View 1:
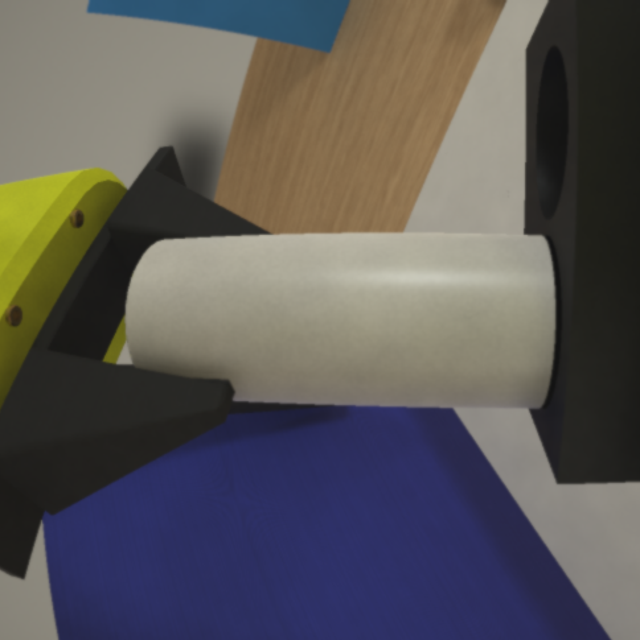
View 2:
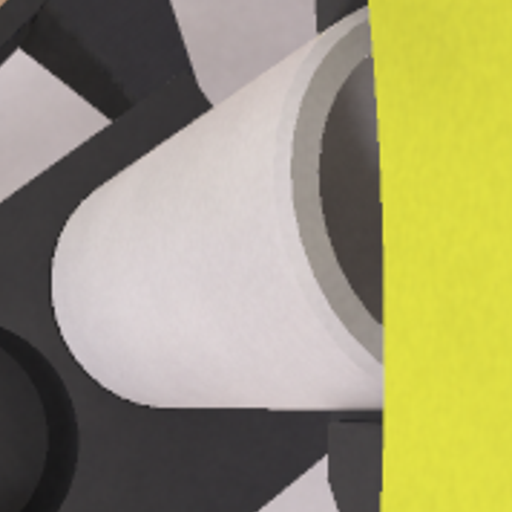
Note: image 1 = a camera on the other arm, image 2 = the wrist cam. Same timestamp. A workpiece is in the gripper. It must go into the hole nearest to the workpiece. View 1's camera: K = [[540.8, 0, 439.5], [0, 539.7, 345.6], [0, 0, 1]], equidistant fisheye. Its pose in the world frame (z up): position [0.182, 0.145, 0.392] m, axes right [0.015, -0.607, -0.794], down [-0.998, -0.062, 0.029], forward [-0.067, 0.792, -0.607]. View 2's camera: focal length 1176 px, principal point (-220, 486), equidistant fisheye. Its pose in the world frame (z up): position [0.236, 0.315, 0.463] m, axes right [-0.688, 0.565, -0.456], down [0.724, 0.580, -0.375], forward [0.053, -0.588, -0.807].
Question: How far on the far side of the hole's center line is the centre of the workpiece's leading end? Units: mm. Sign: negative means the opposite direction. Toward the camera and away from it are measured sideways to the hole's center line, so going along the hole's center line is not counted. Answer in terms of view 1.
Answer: 0.0

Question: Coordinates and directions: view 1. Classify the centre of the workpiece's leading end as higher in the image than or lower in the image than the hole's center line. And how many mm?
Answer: 0.0 mm

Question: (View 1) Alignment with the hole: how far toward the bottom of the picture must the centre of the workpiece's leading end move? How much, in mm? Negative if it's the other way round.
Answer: 0.0
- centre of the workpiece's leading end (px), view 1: (538, 322)
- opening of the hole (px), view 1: (544, 322)
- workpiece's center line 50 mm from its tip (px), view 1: (315, 318)
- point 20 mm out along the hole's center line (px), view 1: (454, 320)
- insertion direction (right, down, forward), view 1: [1.00, 0.02, -0.02]
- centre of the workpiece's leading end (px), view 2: (166, 287)
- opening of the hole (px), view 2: (163, 288)
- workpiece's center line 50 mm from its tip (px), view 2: (293, 248)
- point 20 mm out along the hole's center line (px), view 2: (206, 275)
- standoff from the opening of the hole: 1.2 mm
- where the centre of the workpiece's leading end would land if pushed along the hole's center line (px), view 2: (163, 288)
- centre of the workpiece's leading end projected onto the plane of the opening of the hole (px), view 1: (544, 322)

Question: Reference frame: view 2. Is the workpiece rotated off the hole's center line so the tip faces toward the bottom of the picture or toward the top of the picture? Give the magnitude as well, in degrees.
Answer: 0 deg
